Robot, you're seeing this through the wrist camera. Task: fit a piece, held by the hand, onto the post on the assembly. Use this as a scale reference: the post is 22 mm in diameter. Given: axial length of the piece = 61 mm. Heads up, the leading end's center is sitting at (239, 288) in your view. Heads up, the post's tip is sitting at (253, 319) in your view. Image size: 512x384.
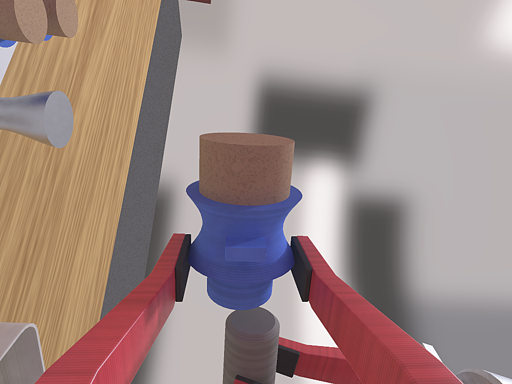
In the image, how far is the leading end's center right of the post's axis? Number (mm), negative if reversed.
-6
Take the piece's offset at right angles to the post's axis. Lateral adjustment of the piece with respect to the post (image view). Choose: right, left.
Right
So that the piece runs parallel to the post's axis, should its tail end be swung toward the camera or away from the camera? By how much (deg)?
4° away
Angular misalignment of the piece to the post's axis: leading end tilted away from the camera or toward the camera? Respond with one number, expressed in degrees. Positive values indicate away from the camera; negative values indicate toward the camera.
4
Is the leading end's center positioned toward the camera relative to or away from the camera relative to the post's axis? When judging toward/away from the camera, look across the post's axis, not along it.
away
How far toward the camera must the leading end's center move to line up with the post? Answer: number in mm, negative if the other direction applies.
3
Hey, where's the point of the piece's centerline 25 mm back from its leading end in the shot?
(242, 232)
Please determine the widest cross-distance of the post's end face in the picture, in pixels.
45
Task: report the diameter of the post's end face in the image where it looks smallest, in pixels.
28
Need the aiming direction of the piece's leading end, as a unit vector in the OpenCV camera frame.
[-0.06, 0.96, 0.29]
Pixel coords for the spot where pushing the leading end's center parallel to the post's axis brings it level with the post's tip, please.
(238, 313)
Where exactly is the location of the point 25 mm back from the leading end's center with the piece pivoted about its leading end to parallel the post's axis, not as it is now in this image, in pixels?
(242, 230)
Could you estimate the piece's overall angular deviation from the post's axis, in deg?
4
